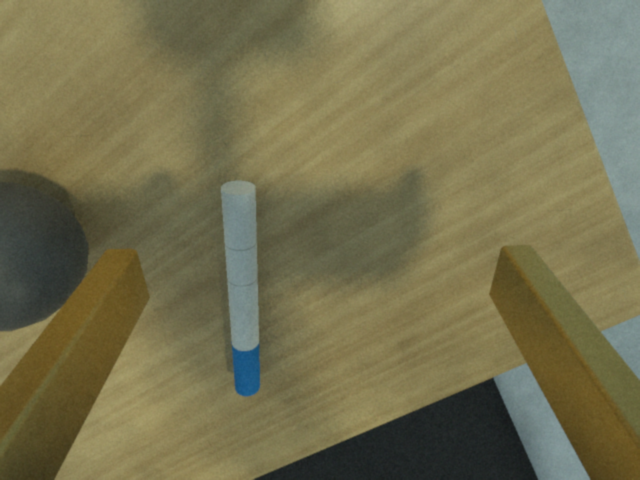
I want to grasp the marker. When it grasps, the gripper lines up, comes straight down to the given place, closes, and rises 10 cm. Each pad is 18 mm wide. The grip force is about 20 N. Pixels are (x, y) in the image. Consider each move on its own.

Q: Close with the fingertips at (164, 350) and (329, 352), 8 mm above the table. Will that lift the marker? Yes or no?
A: Yes

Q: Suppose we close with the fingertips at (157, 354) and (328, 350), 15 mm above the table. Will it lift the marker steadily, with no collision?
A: No

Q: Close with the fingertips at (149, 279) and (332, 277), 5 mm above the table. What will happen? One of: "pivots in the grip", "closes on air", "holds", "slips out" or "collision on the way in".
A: holds
